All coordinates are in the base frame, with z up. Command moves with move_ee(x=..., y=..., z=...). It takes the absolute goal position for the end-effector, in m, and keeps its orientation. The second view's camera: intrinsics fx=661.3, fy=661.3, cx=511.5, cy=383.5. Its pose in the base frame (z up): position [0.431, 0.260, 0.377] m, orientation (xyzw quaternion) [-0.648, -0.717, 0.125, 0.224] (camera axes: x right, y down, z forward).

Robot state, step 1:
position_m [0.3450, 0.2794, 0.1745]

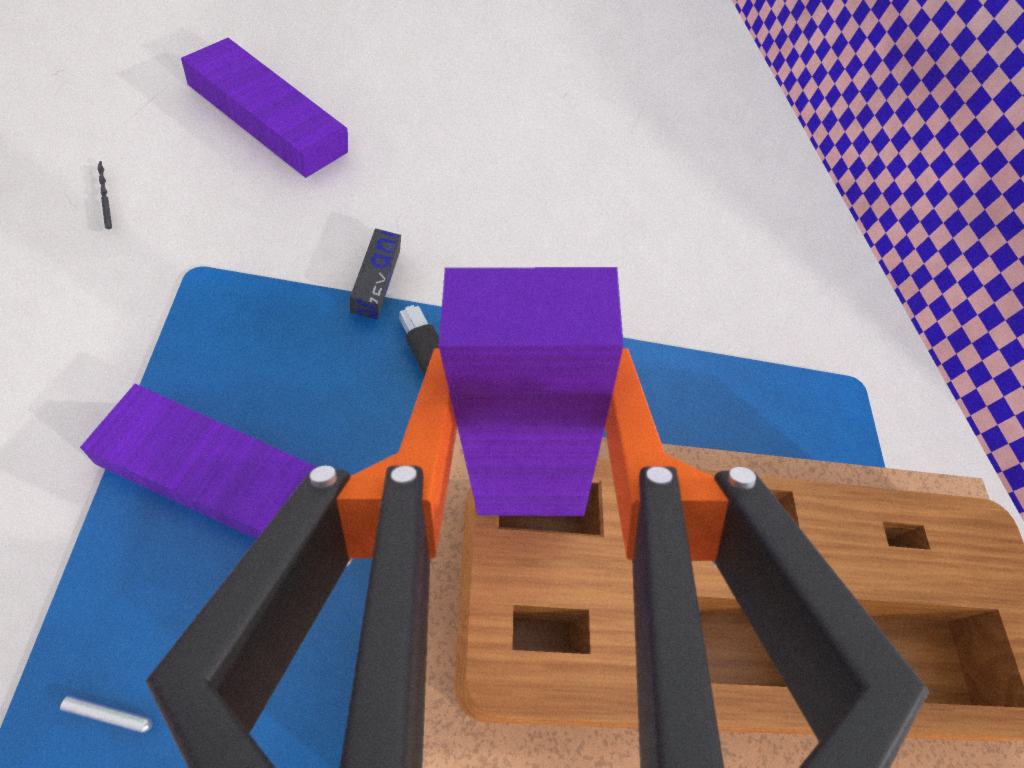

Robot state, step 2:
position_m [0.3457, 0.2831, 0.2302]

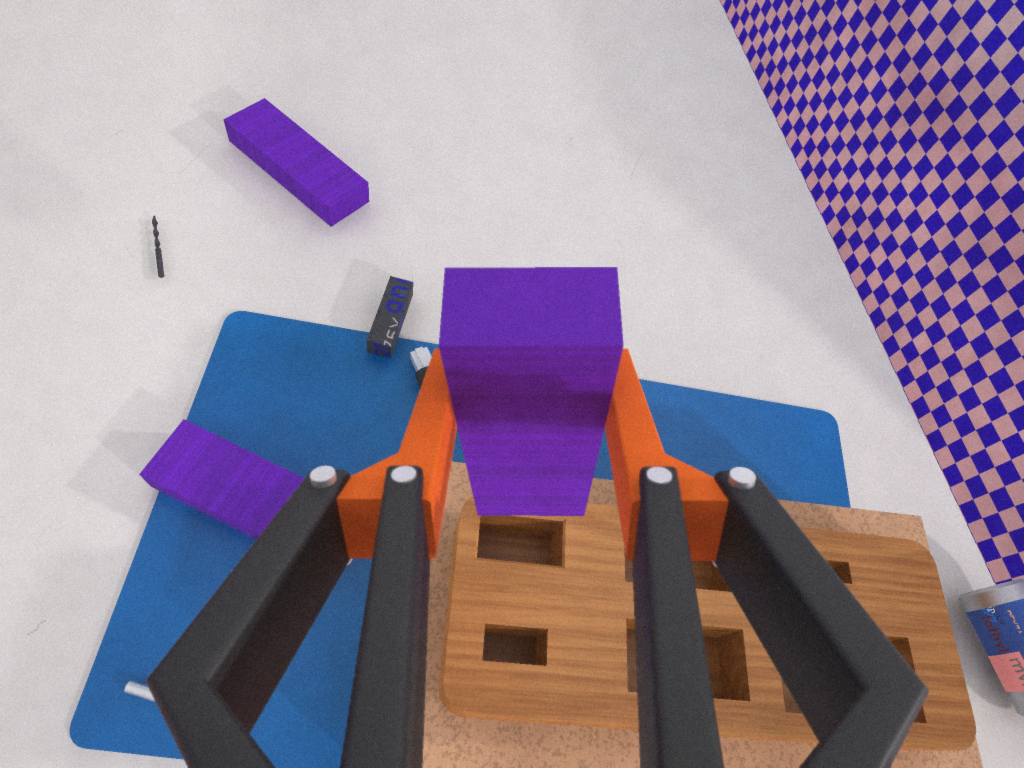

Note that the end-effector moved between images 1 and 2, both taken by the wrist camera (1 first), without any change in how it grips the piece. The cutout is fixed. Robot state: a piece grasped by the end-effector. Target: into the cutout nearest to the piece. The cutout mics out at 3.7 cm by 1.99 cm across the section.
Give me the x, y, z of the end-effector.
[0.3457, 0.2831, 0.2302]
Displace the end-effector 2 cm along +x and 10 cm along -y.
move_ee(x=0.3657, y=0.1831, z=0.2302)
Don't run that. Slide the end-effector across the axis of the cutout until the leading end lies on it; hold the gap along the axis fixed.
move_ee(x=0.3462, y=0.2905, z=0.2302)
